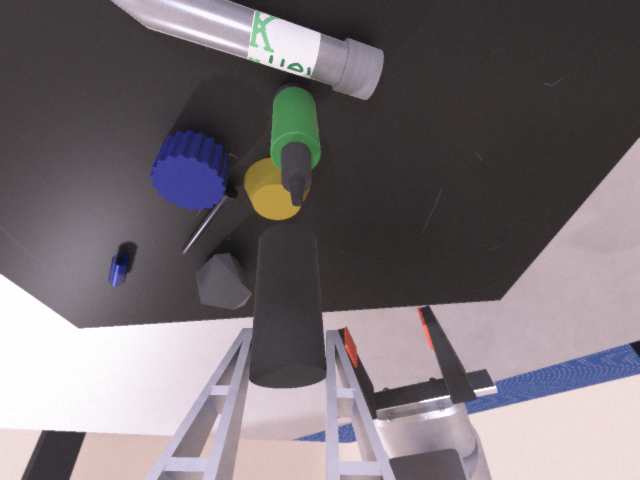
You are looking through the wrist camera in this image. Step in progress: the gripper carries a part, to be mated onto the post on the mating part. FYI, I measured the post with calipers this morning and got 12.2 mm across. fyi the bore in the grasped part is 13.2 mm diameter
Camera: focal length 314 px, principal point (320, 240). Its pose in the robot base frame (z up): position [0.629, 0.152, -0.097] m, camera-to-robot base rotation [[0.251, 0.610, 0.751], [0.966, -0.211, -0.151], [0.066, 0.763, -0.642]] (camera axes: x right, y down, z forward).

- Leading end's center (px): (287, 242)
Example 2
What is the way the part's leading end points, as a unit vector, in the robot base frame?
[-0.01, 0.00, -1.00]
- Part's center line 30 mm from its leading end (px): (288, 341)
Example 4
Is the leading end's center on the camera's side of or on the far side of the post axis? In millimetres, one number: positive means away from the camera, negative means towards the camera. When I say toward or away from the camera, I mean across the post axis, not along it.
-2.0
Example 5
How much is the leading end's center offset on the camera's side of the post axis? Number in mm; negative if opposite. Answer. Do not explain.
2.0
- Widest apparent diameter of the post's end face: 11 px
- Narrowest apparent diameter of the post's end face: 8 px
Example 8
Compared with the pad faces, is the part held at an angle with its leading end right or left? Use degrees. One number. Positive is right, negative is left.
-5
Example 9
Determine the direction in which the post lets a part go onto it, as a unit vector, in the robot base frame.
[0.00, 0.00, -1.00]
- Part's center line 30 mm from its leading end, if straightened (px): (287, 341)
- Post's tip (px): (297, 202)
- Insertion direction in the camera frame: [-0.07, -0.76, 0.64]
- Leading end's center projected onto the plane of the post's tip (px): (287, 198)
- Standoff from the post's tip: 19.2 mm
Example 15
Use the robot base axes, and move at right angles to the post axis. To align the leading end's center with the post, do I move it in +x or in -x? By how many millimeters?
+x, 2.9 mm
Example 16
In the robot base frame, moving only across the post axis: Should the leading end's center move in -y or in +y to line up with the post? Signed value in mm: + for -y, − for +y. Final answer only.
-2.4
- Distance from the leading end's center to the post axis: 3.7 mm
